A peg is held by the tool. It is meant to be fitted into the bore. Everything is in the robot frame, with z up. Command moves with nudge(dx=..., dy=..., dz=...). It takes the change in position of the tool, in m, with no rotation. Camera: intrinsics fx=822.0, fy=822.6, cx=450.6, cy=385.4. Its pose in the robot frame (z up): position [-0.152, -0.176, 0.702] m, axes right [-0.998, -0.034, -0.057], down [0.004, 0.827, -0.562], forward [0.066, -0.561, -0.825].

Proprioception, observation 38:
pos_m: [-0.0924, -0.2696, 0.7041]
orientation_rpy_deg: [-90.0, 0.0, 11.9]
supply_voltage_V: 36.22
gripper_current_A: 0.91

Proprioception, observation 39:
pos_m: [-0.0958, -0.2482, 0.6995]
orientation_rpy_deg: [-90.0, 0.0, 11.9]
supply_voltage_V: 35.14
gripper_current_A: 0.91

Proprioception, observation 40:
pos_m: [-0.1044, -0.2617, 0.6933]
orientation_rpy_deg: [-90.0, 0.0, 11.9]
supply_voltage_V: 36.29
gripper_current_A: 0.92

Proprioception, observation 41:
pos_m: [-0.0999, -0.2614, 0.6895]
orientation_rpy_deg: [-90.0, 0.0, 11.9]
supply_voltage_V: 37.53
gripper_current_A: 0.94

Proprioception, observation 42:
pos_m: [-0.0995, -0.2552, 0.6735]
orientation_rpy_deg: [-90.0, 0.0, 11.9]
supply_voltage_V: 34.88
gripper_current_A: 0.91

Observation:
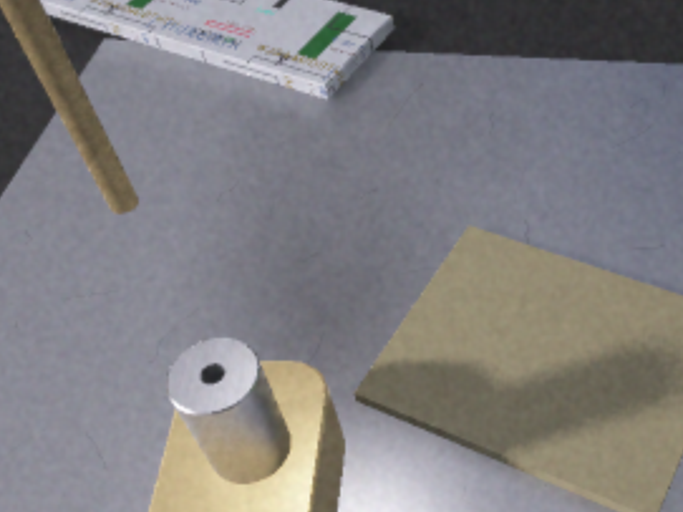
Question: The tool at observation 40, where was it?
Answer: [-0.1044, -0.2617, 0.6933]
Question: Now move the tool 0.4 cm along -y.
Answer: nudge(dx=0.0000, dy=-0.0040, dz=0.0000)
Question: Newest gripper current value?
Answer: 0.91 A
